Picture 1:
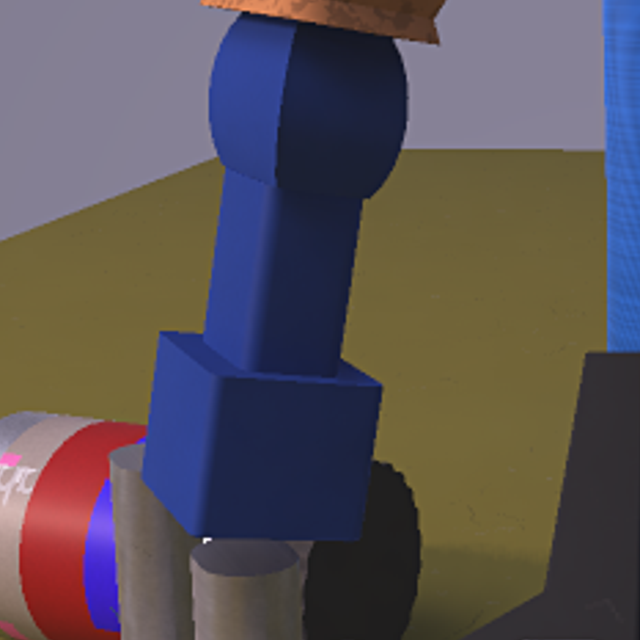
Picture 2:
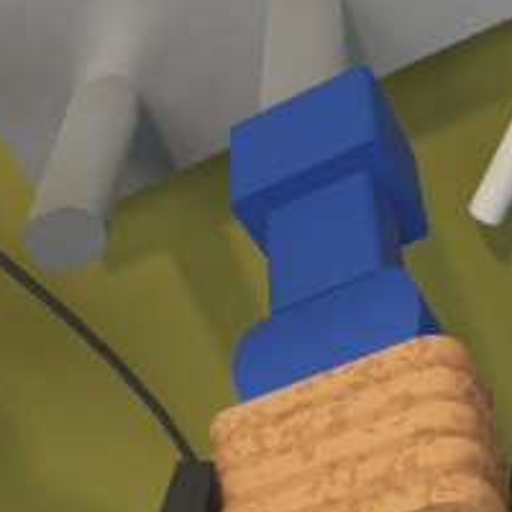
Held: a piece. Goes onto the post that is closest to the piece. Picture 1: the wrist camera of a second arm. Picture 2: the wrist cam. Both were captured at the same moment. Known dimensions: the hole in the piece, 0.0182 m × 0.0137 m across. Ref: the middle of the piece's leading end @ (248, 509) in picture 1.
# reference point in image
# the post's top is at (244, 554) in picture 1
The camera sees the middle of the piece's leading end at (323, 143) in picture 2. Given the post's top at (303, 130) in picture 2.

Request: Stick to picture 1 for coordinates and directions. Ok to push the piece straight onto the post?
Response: No. Swing the piece's tail end 10° left, pivoting on its leading end. Move the piece 0.8 mm left and 3.7 mm towards the camera. Then push it straight on.
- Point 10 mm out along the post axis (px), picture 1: (241, 483)
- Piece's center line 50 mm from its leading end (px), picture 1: (298, 142)
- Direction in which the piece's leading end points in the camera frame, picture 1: [-0.17, 0.97, 0.17]
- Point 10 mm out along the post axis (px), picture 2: (302, 156)
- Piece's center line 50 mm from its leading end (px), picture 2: (343, 342)
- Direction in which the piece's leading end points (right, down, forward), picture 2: [-0.07, -0.81, 0.58]
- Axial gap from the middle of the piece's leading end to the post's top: 5.2 mm
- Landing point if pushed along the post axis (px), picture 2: (323, 130)
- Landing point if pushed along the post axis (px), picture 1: (249, 545)
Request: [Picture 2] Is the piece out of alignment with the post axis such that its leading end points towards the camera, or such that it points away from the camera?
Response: Towards
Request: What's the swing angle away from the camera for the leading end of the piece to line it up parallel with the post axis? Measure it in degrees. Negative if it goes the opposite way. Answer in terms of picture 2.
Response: 10
